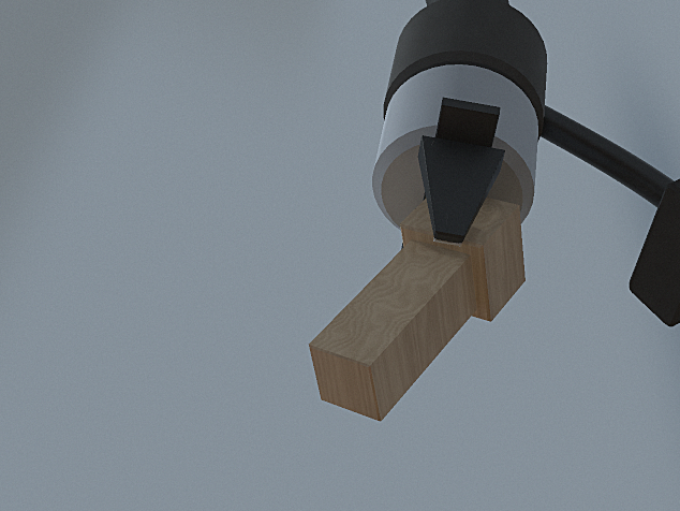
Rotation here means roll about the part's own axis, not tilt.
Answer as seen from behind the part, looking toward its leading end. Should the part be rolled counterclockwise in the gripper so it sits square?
yes
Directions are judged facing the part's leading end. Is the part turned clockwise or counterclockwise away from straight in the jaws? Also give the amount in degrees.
counterclockwise, 17.2°
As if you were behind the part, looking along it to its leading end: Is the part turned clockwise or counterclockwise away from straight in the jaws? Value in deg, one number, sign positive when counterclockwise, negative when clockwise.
-17.2
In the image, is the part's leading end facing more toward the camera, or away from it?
toward
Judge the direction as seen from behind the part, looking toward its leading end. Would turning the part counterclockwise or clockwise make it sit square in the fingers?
counterclockwise
